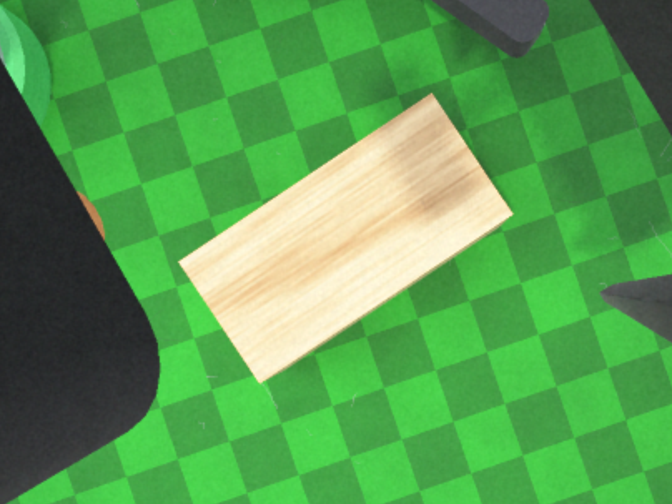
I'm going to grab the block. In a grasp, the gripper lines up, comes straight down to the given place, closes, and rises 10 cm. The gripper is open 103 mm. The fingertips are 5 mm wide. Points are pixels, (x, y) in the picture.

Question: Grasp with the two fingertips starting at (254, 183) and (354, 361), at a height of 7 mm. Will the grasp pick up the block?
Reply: Yes
